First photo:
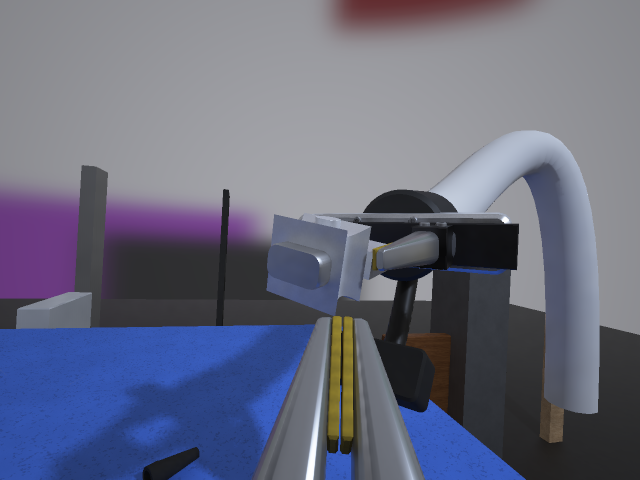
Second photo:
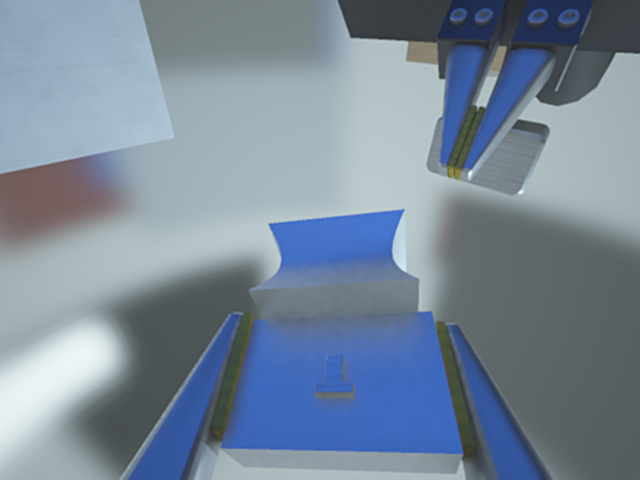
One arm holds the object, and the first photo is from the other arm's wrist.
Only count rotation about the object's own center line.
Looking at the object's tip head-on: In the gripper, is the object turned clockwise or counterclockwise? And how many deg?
10° clockwise
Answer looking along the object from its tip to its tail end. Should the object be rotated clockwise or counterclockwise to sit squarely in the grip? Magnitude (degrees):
10° counterclockwise
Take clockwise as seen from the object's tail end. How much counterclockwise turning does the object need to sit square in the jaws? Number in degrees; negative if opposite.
-10
